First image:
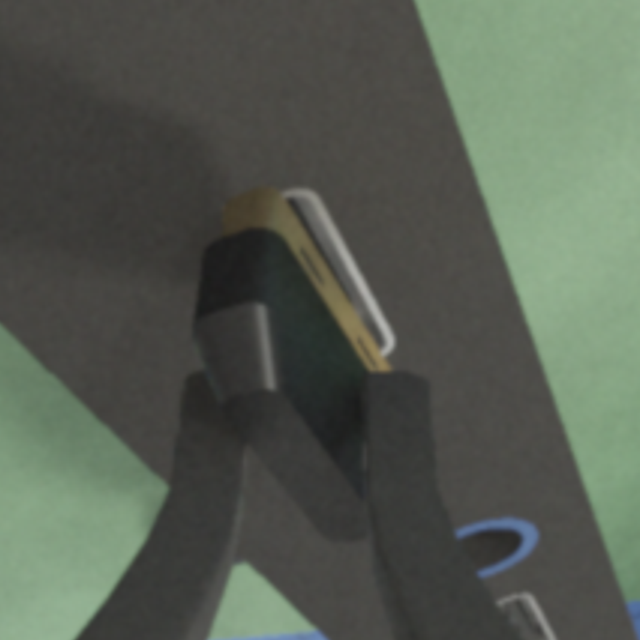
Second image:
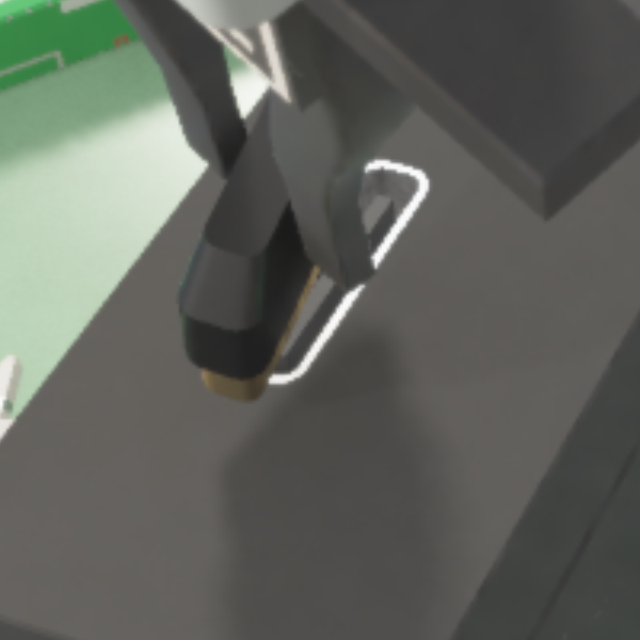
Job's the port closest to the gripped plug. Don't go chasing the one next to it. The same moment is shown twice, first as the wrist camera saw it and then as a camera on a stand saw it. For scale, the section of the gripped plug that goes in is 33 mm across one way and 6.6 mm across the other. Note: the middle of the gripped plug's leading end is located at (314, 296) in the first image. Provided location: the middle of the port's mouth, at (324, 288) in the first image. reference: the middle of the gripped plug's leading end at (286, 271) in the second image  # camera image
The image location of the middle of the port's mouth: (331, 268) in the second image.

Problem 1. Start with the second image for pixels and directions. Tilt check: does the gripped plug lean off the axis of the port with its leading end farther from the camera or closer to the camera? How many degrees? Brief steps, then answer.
Leading end at (286, 271)
20 mm back along its center line: (280, 176)
If it were straight, that would be at (260, 138)
The difference has a component of 35.5 px closer to the camera
At about 6.57 px/mm, that's 35.5 / 6.57 = 5.4 mm
Its tail end leans asin(5.4 / 20) = 16° that way, so its leading end points farther from the camera
Answer: 16° farther
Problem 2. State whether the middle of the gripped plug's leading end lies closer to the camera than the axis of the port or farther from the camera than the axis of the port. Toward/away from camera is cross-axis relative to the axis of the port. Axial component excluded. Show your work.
The second image: leading end at (286, 271), port at (331, 268)
The first image: leading end at (314, 296), port at (324, 288)
Let g be the gap along the axis, d the offset away from the second image's camera, and s the offset to the right in the second image
s ≈ -4.8 mm
In the second image it looks 0.5 mm out along the axis: 0.71 g + 0.71 d + 0.01 s = 0.5
In the first image it looks -1.4 mm across the axis (right is positive): 0.69 d - 0.72 s = -1.4
Solving: g = 7.8 mm, d = -7.0 mm
Answer: Closer
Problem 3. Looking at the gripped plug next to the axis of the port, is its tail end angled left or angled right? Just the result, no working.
Right
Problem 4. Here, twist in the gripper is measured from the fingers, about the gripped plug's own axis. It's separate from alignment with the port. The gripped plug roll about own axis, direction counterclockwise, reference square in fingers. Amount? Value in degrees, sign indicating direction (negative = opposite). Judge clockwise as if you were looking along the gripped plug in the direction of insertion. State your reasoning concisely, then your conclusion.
Across its leading end, its midline runs from (258, 262) to (315, 281)
Square in the fingers, that would run from (266, 252) to (307, 291)
So it's rolled about 27° counterclockwise
Answer: +27
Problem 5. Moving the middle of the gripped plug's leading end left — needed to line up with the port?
No
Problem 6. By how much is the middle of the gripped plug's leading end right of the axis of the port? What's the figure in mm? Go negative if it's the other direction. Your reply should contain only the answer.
-4.8
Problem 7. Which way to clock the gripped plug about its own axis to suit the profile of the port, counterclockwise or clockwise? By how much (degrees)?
5° clockwise
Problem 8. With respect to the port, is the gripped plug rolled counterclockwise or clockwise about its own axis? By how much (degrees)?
5° counterclockwise
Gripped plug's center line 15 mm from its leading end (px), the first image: (309, 394)
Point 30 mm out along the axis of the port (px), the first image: (387, 489)
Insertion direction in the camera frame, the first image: [-0.21, -0.82, 0.54]
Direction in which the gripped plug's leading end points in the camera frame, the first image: [0.06, -0.78, 0.62]
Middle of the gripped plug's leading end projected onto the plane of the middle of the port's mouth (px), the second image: (296, 320)
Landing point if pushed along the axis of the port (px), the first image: (299, 247)
